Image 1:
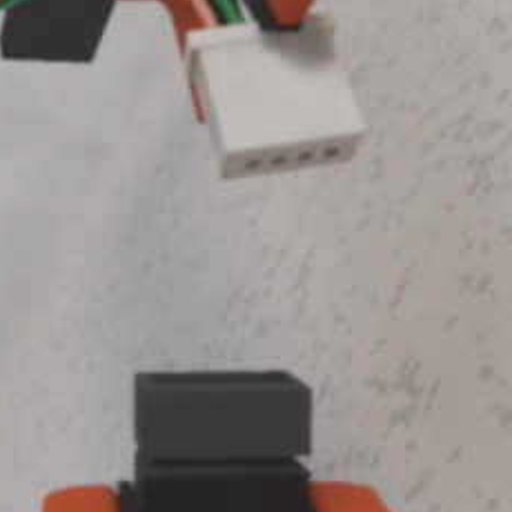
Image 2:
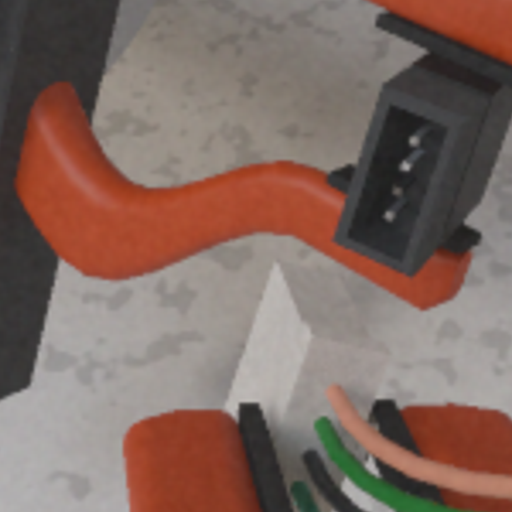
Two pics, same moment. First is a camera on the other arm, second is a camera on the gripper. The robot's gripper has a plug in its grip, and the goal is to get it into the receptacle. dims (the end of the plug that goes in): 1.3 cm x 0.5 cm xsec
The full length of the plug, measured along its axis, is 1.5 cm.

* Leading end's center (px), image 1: (292, 158)
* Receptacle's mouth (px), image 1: (219, 377)
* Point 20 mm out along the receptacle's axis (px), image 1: (220, 170)
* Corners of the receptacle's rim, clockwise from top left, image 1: (146, 373), (280, 371), (295, 382), (153, 384)
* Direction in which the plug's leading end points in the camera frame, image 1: [0.14, 0.89, -0.43]
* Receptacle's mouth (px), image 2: (396, 184)
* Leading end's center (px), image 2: (280, 341)
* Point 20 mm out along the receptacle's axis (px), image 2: (310, 262)
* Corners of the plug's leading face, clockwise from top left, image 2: (275, 257), (338, 273), (284, 422), (223, 407)
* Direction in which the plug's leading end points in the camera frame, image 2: [-0.03, -0.29, 0.96]
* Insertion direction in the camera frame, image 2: [0.51, -0.24, 0.82]
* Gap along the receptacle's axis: 21.0 mm
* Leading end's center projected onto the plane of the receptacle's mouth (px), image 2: (372, 249)
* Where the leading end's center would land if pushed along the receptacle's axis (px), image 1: (288, 377)
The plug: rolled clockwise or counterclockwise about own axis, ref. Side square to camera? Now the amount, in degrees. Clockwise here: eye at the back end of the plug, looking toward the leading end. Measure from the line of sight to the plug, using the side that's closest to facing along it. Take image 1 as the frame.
Counterclockwise, 19°
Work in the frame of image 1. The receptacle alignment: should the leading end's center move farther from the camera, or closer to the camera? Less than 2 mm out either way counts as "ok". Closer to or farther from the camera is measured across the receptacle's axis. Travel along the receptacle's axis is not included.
ok
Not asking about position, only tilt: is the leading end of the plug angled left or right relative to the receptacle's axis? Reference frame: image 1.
Right
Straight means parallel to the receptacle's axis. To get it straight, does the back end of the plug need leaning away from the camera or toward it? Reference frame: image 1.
Toward the camera
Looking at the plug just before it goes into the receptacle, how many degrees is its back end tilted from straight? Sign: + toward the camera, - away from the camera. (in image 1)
-29°
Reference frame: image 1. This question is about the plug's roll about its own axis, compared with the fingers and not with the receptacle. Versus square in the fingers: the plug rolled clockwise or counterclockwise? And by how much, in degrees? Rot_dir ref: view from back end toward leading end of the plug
Clockwise, 16°
